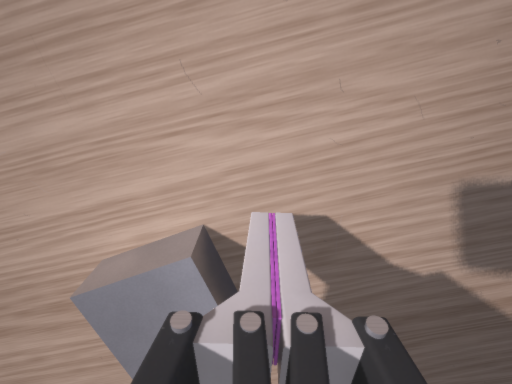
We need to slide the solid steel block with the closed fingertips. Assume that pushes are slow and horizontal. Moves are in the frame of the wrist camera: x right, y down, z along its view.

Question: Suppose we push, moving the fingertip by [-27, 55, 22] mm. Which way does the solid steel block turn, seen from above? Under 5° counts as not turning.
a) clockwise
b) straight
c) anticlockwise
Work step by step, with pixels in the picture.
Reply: The push goes from [270, 234] to [208, 351].
In the picture, it goes mostly down.
The center of mass is at [168, 302]. Projected to the push's height, it's at [164, 311].
The push's line passes right of the center of mass.
Pushing down, right of the center of mass, turns it clockwise.
Answer: a

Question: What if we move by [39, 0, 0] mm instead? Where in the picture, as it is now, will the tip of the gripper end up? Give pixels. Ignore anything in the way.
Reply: [375, 234]
